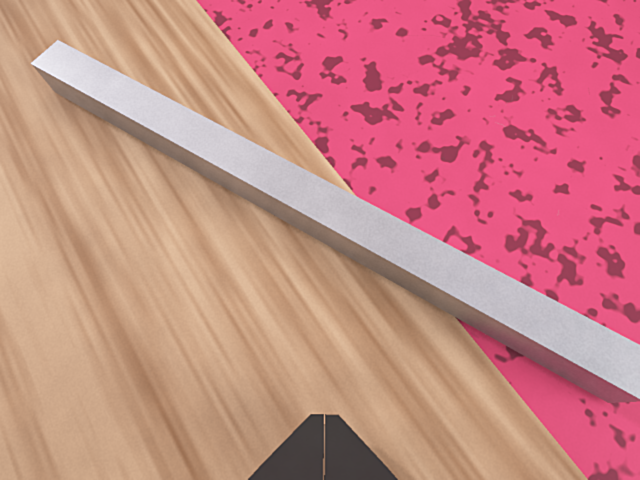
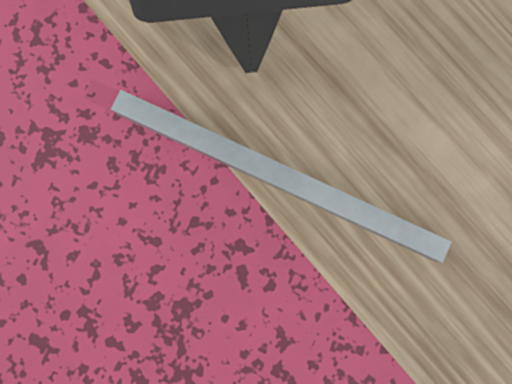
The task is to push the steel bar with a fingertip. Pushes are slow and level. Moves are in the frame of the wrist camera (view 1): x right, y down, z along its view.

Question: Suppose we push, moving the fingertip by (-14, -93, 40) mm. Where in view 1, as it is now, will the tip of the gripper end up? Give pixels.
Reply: (289, 161)

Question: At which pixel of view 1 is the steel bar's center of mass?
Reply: (295, 197)

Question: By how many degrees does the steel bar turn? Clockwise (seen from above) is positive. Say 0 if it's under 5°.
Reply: 0
